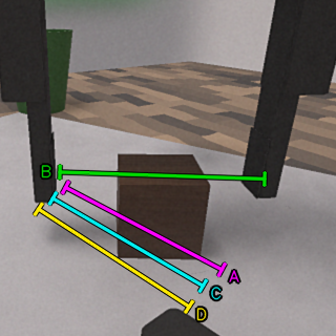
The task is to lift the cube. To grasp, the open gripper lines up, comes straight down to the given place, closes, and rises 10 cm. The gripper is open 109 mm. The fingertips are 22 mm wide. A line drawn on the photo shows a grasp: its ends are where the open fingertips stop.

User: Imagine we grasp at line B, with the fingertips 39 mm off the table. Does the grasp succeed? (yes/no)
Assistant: yes
